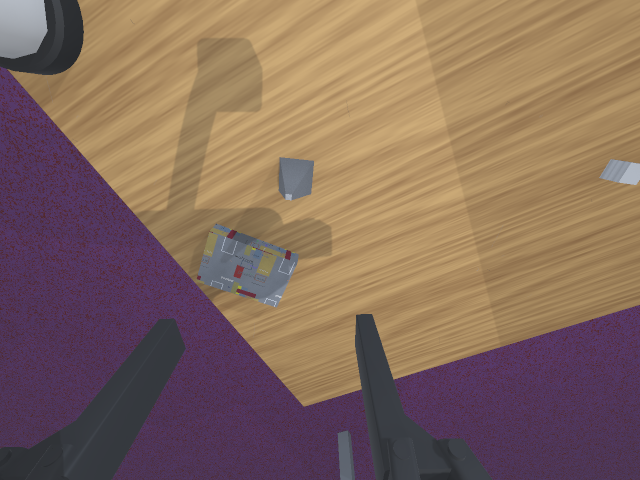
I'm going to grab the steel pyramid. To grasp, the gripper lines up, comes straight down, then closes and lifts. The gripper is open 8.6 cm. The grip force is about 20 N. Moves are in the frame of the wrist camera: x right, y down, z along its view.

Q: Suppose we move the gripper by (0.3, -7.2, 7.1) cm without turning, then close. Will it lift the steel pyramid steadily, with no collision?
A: Yes.
